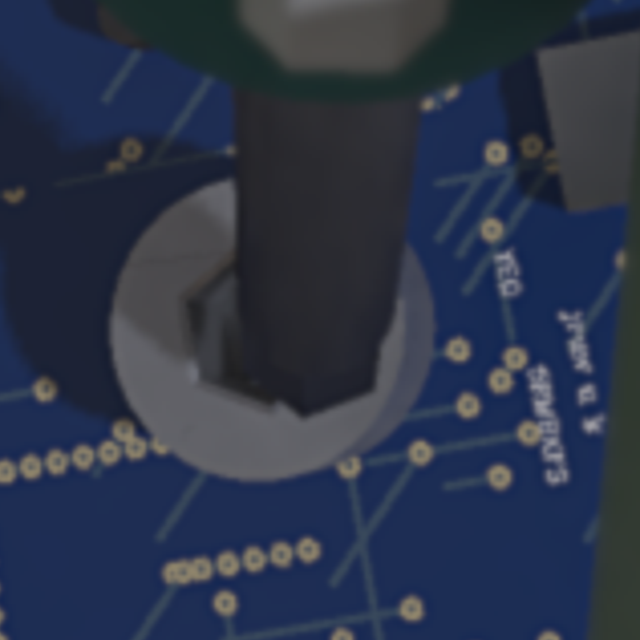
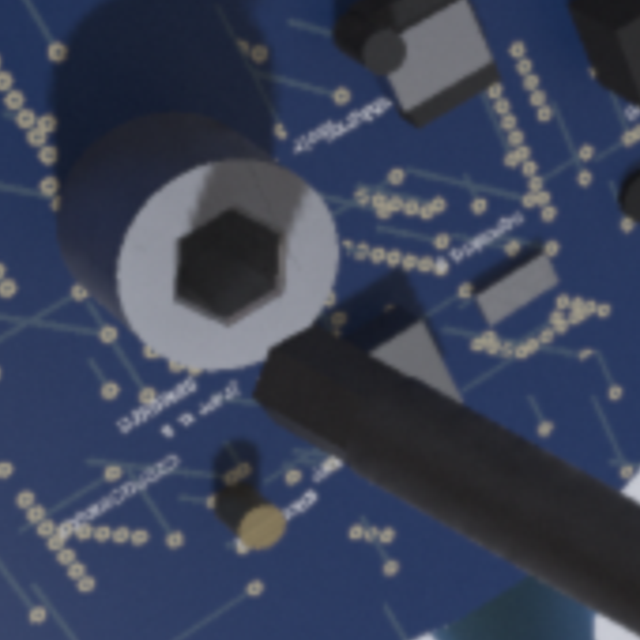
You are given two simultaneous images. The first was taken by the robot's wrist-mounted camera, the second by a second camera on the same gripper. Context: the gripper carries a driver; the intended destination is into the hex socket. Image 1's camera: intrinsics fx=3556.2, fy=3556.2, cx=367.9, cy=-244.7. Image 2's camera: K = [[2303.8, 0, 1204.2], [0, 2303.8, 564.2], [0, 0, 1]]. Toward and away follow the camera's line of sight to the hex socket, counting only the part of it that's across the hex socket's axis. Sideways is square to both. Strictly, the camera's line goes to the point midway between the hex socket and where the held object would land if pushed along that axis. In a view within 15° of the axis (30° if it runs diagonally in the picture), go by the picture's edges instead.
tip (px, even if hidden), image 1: (314, 347)
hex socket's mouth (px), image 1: (256, 327)
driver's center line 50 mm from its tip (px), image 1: (330, 40)
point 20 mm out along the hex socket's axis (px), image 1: (179, 329)
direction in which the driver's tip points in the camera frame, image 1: [-0.03, 0.41, 0.91]
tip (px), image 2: (290, 371)
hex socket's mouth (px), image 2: (231, 266)
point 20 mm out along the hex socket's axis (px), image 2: (356, 366)
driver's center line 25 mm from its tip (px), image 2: (542, 514)
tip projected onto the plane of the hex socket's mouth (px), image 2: (237, 327)
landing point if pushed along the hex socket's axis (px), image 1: (343, 345)
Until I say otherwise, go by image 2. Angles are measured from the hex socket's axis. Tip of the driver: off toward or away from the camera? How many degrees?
Toward, 18°
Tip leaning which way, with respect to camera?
Toward the camera.
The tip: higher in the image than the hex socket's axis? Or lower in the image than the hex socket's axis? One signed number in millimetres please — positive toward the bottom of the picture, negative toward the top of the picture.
3
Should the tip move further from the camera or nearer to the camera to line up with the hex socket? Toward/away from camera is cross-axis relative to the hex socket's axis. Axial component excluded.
nearer
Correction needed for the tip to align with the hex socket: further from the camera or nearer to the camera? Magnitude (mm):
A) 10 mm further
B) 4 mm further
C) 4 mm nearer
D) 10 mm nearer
C
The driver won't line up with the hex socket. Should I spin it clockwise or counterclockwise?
Spin it 17° counterclockwise.
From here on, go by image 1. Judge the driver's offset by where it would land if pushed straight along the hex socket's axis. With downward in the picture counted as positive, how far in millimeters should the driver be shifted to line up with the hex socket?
-1 mm
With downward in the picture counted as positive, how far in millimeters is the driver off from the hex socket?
+1 mm
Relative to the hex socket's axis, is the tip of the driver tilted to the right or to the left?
left
